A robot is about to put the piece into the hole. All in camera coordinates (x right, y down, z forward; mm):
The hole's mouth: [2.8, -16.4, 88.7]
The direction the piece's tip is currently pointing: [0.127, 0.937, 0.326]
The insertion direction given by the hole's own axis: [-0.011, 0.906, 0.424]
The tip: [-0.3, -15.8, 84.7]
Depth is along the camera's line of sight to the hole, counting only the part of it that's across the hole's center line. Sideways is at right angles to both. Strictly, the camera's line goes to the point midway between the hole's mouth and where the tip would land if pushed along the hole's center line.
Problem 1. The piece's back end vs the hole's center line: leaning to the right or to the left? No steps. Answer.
left
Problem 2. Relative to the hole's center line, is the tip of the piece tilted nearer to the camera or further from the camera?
nearer
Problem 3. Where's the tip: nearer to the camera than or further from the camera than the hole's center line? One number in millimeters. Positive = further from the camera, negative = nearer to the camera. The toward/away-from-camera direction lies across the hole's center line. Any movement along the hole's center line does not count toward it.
-3.9
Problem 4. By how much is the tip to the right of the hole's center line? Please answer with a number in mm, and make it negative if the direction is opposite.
-3.0
